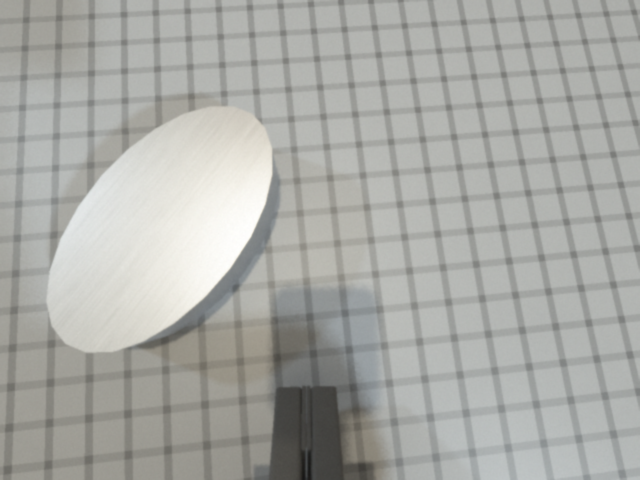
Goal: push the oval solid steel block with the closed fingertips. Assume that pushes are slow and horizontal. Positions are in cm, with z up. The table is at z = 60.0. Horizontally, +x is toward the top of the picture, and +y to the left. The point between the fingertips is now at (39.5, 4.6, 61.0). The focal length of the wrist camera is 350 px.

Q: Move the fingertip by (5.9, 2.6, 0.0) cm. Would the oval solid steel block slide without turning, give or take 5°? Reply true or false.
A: false

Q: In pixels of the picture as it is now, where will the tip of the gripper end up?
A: (234, 232)

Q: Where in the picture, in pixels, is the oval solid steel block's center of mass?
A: (178, 228)
